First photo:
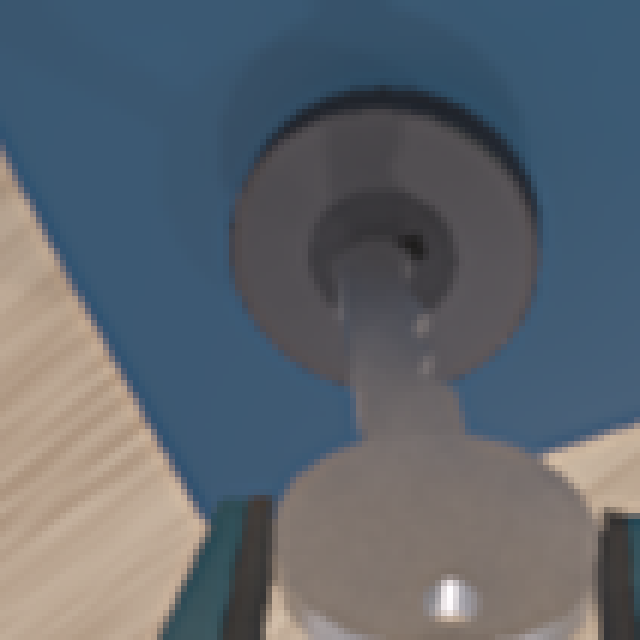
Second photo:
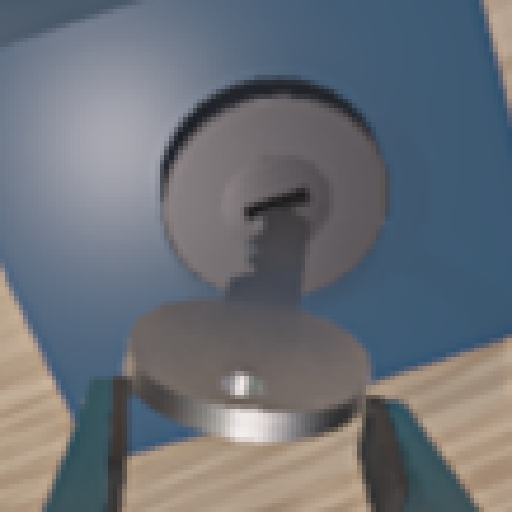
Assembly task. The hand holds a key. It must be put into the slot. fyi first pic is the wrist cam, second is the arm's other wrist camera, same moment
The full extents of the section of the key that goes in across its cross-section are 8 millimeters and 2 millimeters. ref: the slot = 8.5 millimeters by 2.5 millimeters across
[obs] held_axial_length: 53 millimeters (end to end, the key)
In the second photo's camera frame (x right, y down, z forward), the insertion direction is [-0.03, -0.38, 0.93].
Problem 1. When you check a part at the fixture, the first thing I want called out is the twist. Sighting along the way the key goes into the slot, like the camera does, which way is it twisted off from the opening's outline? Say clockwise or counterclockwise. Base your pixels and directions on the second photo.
clockwise

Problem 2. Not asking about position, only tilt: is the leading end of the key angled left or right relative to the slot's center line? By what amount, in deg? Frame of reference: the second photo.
9 deg right

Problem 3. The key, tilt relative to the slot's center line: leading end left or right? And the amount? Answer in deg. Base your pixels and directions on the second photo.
9 deg right

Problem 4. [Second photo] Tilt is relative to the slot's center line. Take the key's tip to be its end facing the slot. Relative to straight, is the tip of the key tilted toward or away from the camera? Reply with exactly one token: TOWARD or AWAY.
AWAY

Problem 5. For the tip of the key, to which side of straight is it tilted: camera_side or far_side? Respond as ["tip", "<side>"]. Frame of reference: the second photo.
["tip", "far_side"]

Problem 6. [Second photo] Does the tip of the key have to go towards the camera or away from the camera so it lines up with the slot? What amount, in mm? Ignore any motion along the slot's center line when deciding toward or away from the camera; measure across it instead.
1.4 mm towards

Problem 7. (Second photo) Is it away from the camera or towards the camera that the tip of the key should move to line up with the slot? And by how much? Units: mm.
1.4 mm towards

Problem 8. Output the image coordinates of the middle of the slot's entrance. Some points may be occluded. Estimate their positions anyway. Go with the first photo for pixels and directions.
(382, 258)

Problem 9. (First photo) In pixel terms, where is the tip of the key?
(376, 247)

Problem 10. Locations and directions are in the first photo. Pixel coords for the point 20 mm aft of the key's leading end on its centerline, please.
(401, 375)

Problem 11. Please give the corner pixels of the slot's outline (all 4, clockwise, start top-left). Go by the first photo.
(335, 261), (419, 231), (429, 255), (346, 284)

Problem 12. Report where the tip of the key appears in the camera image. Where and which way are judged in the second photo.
(280, 215)

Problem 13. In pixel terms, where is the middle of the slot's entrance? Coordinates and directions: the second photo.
(277, 204)

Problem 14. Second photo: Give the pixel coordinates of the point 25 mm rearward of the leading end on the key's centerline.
(263, 296)

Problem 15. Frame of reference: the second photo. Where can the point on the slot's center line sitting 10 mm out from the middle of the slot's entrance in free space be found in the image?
(286, 244)

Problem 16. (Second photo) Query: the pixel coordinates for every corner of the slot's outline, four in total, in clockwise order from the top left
(242, 206), (306, 185), (312, 202), (248, 222)

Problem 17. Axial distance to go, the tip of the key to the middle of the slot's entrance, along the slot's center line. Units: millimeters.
0.5 mm

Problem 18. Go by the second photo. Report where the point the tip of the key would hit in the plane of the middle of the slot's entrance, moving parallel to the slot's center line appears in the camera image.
(280, 213)

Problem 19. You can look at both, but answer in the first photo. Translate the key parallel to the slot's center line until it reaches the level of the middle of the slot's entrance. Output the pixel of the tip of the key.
(376, 245)

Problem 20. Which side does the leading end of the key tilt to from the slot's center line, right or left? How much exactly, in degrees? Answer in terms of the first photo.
13 deg left

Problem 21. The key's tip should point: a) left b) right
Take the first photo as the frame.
b
